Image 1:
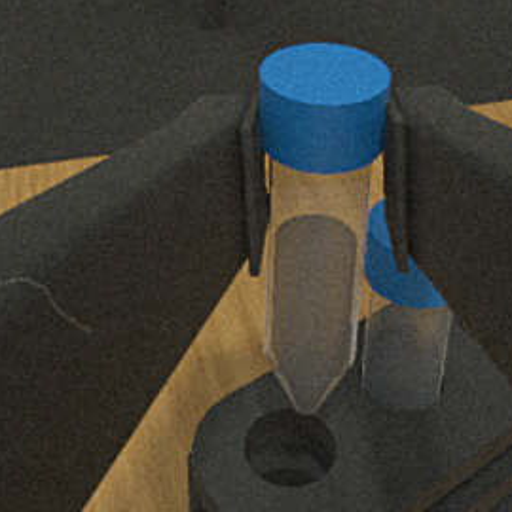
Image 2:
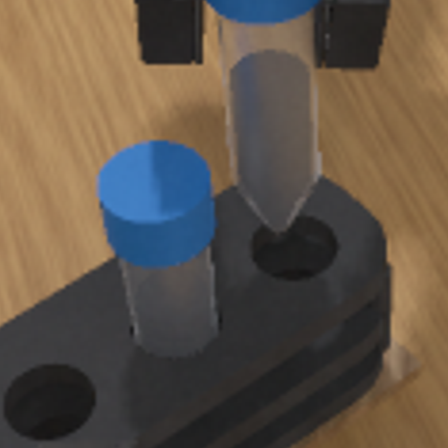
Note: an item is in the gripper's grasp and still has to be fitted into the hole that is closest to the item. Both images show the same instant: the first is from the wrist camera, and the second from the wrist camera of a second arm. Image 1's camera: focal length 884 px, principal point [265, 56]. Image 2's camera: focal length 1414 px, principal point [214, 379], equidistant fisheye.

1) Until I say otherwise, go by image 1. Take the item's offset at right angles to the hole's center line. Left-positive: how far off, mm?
-2.9 mm
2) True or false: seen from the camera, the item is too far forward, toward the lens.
False
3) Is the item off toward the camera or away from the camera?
away from the camera
